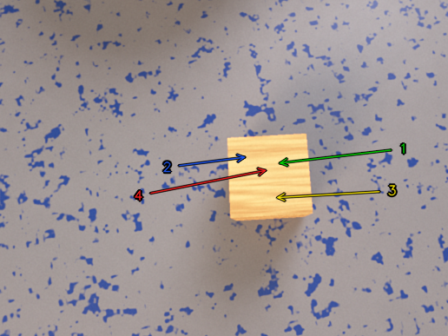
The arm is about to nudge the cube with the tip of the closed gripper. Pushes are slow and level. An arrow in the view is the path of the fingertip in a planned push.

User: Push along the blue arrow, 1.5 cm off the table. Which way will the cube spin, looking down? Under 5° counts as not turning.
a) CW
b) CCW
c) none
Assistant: a
